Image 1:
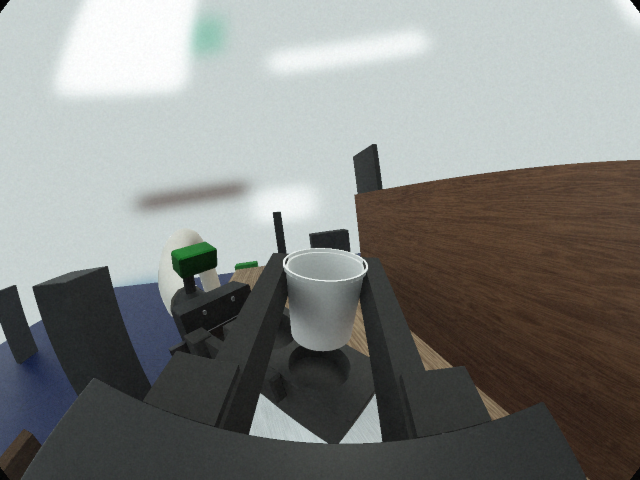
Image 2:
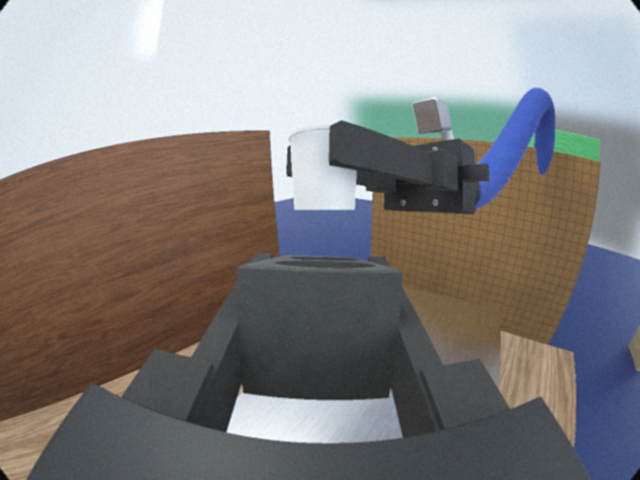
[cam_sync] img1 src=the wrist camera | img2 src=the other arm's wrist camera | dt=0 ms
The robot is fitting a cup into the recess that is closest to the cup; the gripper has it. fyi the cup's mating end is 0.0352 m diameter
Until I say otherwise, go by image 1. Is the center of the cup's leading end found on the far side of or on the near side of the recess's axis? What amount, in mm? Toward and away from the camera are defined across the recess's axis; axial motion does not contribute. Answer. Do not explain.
far side, 2 mm
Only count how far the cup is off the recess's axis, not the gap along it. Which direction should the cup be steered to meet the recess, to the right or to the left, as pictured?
It should be steered to the right.
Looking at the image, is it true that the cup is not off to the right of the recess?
Yes
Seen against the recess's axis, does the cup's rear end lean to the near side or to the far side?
far side
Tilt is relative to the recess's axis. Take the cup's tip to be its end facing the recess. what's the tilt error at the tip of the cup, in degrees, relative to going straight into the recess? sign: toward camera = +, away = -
+5.5°
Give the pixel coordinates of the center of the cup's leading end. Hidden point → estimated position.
[321, 331]
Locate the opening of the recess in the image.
[319, 364]
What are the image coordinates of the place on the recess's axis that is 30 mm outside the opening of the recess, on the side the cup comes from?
[327, 333]
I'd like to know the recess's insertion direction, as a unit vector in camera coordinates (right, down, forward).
[-0.14, 0.91, 0.40]
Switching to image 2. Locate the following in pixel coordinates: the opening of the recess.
[323, 258]
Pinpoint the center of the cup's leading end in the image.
[324, 209]
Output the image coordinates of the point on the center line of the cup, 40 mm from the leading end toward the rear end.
[324, 143]
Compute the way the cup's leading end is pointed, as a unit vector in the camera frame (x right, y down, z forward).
[0.00, 0.99, 0.12]
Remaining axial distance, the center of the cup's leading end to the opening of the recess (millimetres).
29 mm
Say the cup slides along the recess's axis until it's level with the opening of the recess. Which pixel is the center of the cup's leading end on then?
[323, 258]
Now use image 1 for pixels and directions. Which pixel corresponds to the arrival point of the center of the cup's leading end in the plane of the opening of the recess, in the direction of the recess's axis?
[314, 360]
